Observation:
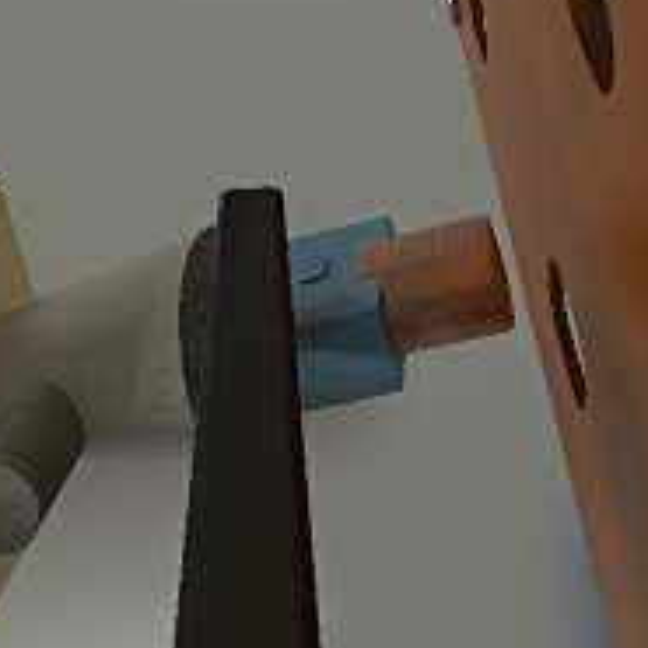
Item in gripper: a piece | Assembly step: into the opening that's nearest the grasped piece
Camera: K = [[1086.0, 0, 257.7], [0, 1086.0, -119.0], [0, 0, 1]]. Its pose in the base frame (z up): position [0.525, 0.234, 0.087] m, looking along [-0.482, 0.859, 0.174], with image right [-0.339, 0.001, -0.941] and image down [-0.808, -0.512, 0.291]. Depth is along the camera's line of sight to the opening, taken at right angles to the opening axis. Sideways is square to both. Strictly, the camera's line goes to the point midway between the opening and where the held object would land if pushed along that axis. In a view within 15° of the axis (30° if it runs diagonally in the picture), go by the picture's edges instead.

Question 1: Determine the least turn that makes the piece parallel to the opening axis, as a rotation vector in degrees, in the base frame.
[0, 14, 0]
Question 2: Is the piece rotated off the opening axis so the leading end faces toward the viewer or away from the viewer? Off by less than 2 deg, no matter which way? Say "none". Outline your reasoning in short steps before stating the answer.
If it were straight, the piece would be seen about 83° from end-on
It's seen about 94° from end-on
Its tail end leans 94 - 83 = 11° away from the viewer, so its leading end points toward the viewer
=> toward
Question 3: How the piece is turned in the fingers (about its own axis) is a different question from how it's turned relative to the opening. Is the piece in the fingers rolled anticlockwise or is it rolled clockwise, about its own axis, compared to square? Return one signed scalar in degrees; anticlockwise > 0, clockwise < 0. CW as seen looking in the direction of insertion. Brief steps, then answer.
Across its leading end, its midline runs from (488, 229) to (513, 308)
Square in the fingers, that would run from (491, 242) to (510, 294)
So it's rolled about 29° anticlockwise
=> 29
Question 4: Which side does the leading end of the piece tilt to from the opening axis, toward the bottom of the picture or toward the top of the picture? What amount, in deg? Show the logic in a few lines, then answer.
Leading end at (500, 269)
50 mm back along its center line: (60, 372)
If it were straight, that would be at (22, 300)
The difference has a component of 74.5 px toward the bottom of the picture
At about 10.01 px/mm, that's 74.5 / 10.01 = 7.4 mm
Its tail end leans asin(7.4 / 50) = 9° that way, so its leading end points toward the top of the picture
=> up, 9 deg
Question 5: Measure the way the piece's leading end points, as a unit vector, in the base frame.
[0.01, 0.00, -1.00]
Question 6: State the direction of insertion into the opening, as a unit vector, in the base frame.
[-0.24, 0.00, -0.97]
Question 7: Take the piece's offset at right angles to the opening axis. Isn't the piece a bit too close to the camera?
Yes
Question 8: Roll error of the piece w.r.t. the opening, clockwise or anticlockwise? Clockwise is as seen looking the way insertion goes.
anticlockwise
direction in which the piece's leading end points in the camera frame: [0.94, -0.29, -0.18]
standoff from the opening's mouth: 7.2 mm
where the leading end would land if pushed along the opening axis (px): (571, 264)
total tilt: 14 deg
